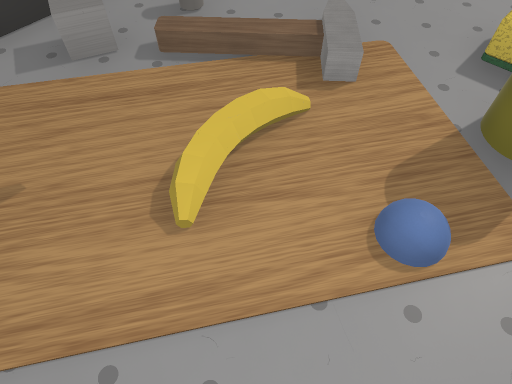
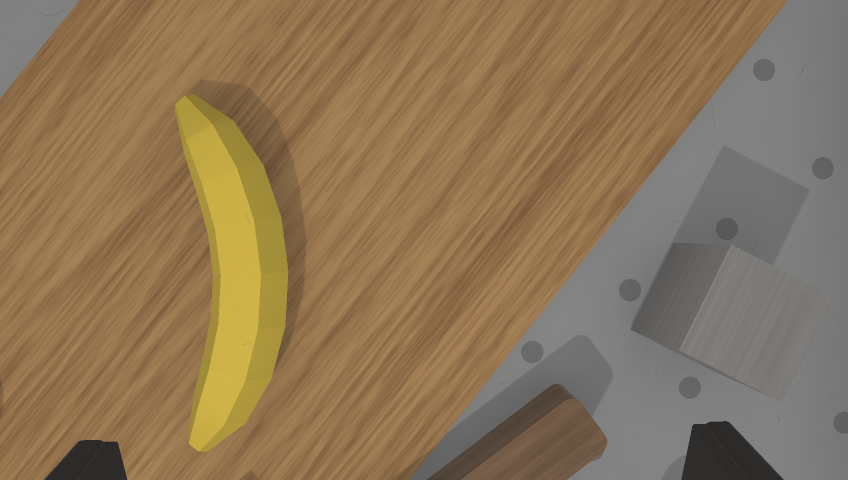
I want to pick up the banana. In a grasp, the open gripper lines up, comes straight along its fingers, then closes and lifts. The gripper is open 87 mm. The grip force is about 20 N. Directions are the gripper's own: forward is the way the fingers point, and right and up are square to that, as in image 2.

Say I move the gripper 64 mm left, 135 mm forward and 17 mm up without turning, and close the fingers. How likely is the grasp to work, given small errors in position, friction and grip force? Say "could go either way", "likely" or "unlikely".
unlikely
